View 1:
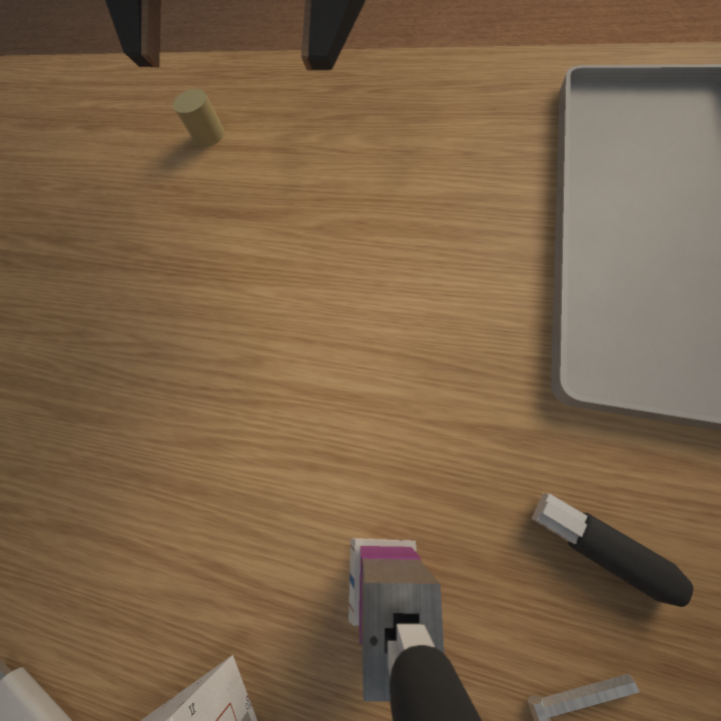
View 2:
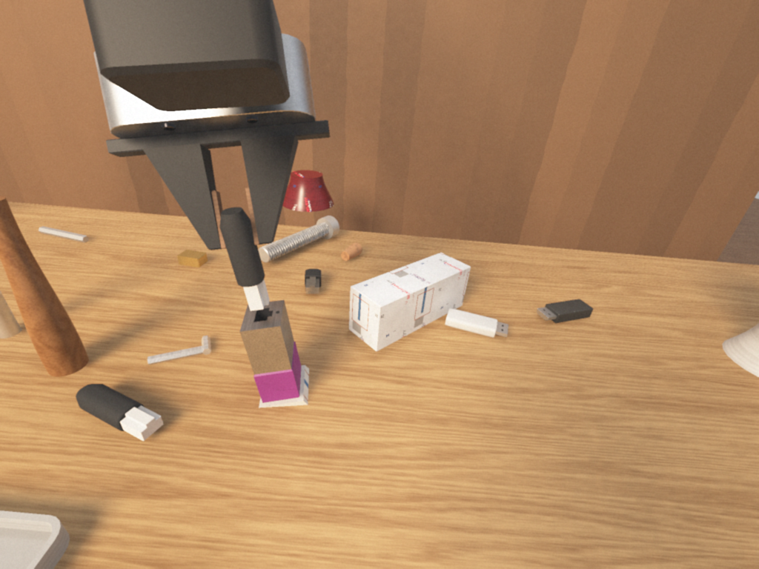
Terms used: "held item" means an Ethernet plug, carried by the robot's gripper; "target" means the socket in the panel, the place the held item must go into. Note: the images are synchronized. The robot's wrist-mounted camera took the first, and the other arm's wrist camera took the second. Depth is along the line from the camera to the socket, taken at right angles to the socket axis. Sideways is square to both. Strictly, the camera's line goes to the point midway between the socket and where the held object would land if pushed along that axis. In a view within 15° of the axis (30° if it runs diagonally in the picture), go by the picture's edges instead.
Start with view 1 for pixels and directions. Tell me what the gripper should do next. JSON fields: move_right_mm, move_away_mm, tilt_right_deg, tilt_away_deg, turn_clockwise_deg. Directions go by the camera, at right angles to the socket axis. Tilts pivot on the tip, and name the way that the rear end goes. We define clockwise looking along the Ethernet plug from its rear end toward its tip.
{"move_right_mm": -0.1, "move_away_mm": 0.2, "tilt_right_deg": 0, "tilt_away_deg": 0, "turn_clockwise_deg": 0}
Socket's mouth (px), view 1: [406, 640]
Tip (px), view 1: [411, 653]
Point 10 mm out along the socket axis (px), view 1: [413, 660]
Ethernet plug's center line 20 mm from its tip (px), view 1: [428, 706]
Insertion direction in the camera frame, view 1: [-0.02, 0.34, 0.94]
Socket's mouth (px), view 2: [261, 314]
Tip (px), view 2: [258, 304]
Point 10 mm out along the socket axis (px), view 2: [257, 299]
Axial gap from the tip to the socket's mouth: 7 mm
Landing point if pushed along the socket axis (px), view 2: [261, 314]
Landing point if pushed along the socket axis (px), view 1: [406, 640]
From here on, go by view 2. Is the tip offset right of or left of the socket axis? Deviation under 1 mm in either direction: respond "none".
none
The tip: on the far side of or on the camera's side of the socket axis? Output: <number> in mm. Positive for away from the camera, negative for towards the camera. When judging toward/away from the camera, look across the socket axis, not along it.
0
